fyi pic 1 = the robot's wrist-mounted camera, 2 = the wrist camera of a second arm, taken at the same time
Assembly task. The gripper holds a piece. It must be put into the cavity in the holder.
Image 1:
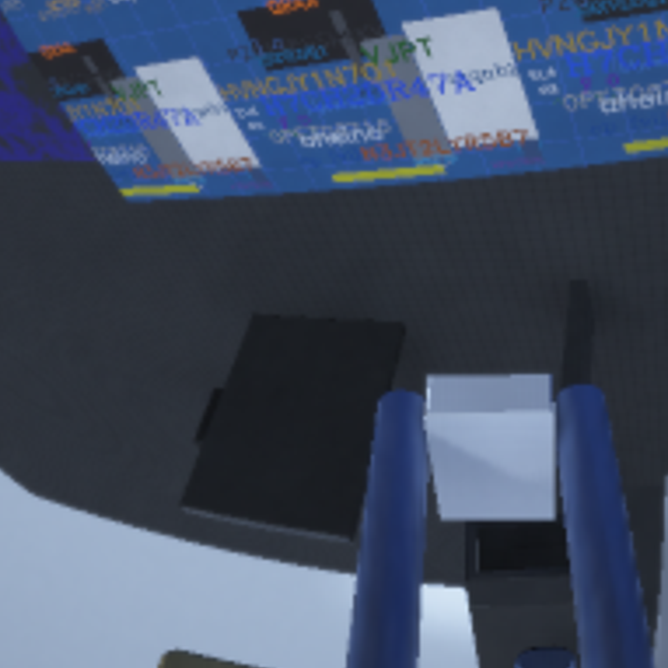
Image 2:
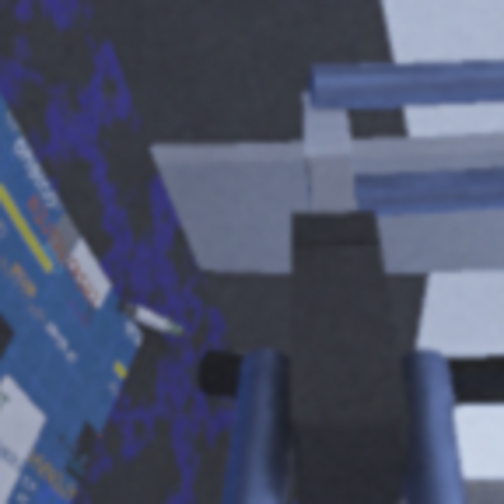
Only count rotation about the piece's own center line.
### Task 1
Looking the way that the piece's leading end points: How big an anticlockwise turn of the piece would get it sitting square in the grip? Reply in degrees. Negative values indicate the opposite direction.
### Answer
3
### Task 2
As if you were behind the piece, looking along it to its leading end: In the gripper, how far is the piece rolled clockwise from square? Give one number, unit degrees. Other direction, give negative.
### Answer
3
